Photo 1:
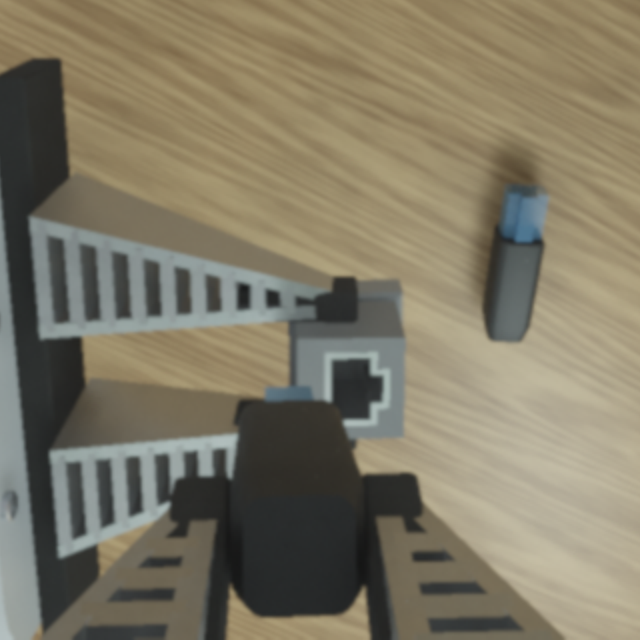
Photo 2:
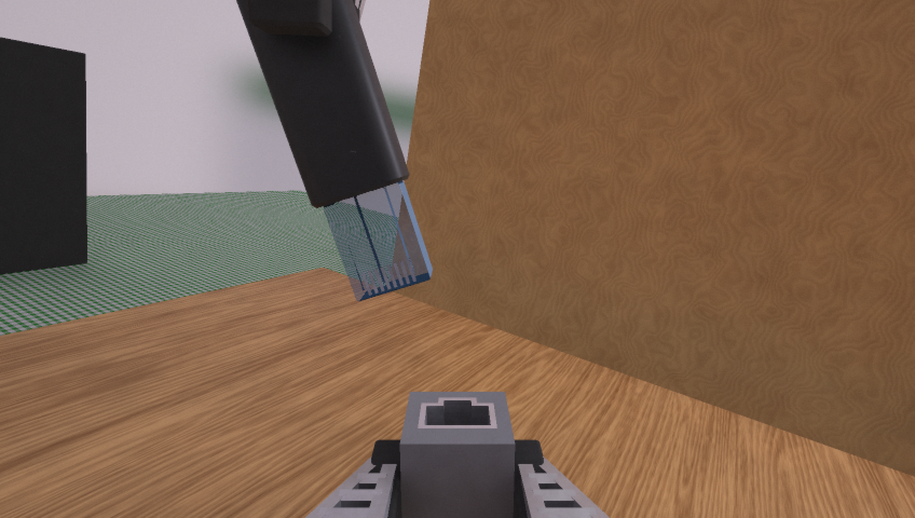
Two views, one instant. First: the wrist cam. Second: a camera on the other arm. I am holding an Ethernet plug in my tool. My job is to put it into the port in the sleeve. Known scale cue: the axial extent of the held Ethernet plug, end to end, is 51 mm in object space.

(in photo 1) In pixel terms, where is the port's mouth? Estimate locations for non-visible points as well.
(351, 389)
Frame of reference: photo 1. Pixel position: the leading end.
(288, 426)
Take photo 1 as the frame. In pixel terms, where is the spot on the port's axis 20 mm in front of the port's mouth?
(359, 452)
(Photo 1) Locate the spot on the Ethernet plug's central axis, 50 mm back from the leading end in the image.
(299, 552)
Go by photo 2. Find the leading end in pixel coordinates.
(396, 285)
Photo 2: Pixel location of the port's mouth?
(457, 415)
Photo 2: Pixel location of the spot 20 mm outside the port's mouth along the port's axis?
(457, 313)
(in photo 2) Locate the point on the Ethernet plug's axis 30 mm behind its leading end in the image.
(329, 93)
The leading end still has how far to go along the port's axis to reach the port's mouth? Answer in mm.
28.2 mm
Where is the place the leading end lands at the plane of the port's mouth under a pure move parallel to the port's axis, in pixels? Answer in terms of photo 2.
(400, 448)
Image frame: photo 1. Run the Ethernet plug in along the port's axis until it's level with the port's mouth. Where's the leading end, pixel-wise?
(288, 341)
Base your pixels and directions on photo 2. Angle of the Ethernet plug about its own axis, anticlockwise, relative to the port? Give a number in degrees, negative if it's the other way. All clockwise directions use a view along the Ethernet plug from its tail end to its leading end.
0
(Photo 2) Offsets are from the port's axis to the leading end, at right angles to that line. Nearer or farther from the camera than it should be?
nearer
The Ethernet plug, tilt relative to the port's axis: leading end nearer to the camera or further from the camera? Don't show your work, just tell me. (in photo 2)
nearer
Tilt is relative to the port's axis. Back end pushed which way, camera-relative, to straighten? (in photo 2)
Toward the camera.
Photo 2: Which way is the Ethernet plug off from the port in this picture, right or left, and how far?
Left, 10.1 mm
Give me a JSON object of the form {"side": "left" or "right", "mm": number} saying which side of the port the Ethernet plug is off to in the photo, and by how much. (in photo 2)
{"side": "left", "mm": 10.1}
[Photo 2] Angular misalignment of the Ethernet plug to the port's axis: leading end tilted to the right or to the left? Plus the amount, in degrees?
right, 17°
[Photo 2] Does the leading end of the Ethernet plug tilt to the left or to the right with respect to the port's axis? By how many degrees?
right, 17°
